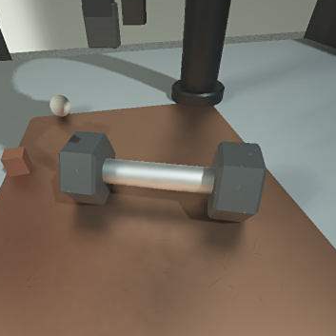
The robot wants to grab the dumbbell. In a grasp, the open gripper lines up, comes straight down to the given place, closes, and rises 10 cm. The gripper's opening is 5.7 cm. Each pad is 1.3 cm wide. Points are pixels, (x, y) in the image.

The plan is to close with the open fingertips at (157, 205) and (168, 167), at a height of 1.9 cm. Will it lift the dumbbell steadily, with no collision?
Yes
